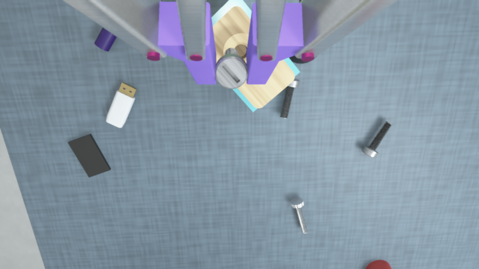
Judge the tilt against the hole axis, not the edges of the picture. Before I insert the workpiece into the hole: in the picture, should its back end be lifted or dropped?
Lifted
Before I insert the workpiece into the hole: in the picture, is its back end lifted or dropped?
Dropped
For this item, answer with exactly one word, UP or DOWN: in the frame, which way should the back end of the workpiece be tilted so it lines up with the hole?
UP
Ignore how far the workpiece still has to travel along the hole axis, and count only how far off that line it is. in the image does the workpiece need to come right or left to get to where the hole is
right
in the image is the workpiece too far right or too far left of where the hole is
too far left
